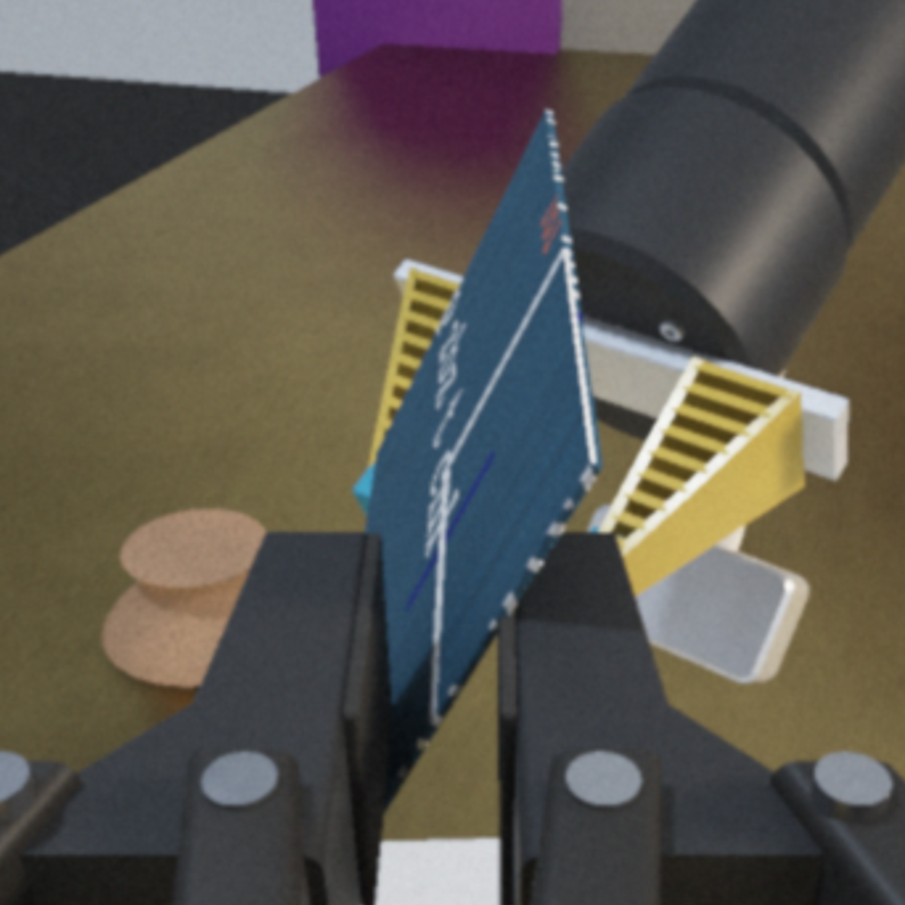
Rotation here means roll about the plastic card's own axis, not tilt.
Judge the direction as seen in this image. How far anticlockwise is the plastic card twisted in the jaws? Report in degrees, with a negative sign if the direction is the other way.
-26
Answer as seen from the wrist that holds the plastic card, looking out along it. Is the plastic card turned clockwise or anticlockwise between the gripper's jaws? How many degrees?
clockwise, 26 deg
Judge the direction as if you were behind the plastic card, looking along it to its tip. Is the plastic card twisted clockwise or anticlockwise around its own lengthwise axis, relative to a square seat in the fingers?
clockwise
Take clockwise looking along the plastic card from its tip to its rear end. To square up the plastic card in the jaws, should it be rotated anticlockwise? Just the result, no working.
no
